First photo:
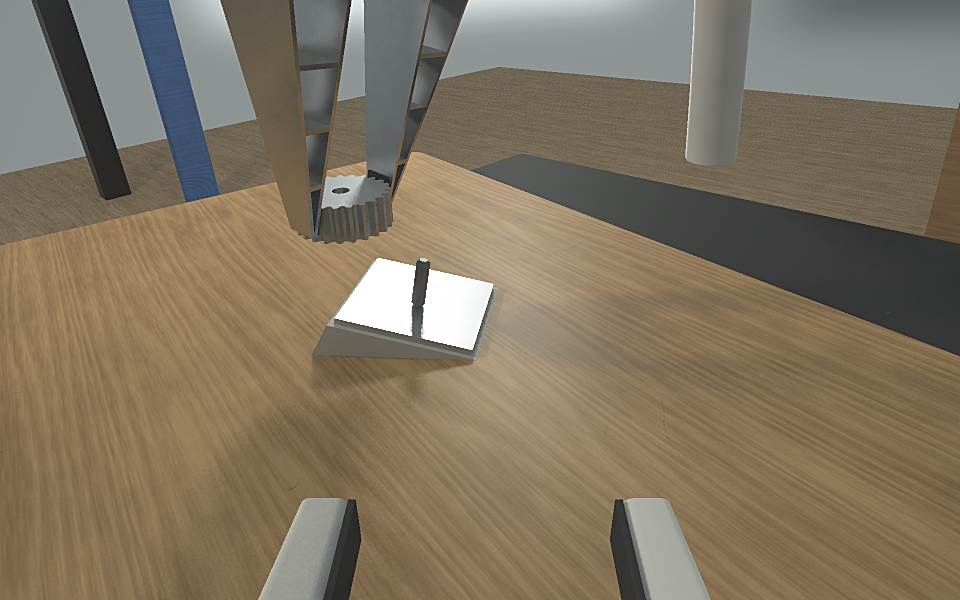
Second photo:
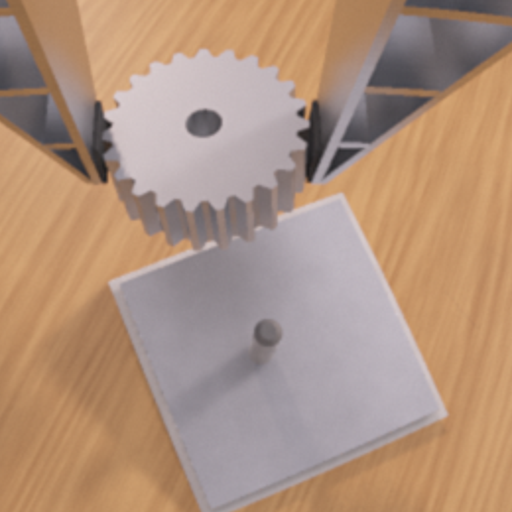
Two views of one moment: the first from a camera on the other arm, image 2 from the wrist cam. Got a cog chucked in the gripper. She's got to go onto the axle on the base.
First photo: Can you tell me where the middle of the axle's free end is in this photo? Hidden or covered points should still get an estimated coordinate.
[423, 259]

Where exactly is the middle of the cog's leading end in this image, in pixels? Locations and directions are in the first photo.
[345, 224]

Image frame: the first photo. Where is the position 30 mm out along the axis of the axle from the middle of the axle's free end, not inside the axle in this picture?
[431, 202]

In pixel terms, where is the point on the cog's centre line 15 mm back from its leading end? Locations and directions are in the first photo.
[341, 195]

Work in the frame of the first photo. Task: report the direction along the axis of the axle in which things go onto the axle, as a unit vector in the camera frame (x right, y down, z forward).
[-0.17, 0.86, 0.49]

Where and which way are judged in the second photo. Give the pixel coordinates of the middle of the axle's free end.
[268, 331]

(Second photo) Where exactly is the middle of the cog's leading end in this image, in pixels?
[210, 167]

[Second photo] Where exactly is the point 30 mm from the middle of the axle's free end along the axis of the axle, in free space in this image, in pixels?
[280, 295]

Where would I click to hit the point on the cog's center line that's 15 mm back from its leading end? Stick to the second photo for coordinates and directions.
[204, 129]

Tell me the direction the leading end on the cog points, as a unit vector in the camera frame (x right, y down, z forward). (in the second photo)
[0.07, 0.36, 0.93]

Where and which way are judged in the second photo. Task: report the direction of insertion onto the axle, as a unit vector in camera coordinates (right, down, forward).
[-0.01, 0.21, 0.98]

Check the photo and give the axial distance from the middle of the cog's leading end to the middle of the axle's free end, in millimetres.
8.5 mm

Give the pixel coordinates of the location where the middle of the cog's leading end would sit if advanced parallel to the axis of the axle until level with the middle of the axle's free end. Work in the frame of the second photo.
[210, 182]

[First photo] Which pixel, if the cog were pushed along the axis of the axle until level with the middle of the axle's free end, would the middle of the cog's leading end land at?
[344, 240]

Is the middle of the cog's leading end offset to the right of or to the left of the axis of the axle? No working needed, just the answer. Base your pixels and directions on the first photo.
Left

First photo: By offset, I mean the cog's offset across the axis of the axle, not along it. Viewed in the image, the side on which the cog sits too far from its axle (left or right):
Left

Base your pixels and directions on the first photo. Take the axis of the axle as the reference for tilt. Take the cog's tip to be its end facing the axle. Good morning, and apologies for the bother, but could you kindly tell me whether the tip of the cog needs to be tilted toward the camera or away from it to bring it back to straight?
Away

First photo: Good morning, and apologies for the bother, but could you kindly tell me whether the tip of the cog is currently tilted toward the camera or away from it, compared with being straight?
Toward

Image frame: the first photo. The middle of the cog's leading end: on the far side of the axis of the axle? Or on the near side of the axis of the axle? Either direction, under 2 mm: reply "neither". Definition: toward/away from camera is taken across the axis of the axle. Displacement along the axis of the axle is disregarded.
Far side

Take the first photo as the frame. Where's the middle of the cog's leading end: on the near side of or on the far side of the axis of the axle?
Far side

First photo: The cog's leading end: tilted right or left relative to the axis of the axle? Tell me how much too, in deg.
Right, 10 degrees

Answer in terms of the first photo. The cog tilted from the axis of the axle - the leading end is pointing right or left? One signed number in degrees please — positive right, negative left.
10

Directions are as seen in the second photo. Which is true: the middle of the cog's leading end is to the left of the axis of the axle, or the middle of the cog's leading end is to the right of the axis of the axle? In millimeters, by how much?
Left, 18.5 mm

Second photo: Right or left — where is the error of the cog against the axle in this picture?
Left

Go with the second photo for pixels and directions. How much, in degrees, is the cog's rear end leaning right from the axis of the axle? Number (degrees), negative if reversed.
-6

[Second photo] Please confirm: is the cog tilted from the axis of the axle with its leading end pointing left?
No
